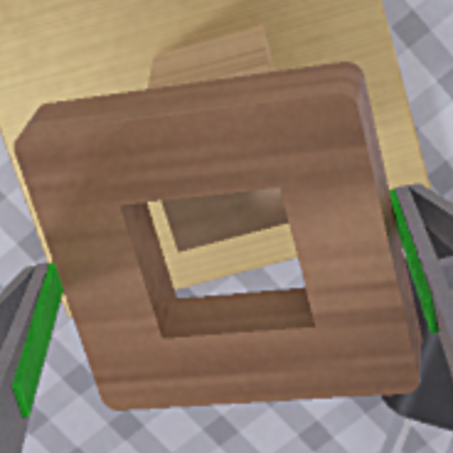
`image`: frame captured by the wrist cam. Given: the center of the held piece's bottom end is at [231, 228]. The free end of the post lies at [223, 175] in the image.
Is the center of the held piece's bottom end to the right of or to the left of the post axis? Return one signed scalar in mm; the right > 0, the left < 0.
1.1
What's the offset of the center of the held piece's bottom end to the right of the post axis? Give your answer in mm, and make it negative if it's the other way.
1.1
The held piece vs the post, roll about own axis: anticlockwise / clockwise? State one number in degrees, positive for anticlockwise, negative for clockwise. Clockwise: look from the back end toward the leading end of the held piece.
-3
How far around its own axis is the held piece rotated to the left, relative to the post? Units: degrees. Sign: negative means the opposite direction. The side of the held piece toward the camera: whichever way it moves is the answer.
-3
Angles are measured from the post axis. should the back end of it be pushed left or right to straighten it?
right
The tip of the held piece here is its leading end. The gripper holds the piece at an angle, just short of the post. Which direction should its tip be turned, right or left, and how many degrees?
Left, 11 degrees
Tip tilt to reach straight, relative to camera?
9° away from the camera.
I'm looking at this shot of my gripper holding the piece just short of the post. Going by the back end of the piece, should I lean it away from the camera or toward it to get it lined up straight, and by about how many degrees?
Toward the camera, 9°
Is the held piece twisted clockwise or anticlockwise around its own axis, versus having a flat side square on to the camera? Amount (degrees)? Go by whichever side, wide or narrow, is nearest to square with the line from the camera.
29° anticlockwise
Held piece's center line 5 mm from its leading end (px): [224, 248]
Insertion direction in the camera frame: [0.00, -0.27, 0.96]
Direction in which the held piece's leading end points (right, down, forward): [0.19, -0.42, 0.89]
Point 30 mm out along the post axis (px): [223, 264]
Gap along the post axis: 19.7 mm
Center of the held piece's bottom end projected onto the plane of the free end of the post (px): [230, 173]
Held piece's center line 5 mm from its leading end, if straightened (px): [231, 244]
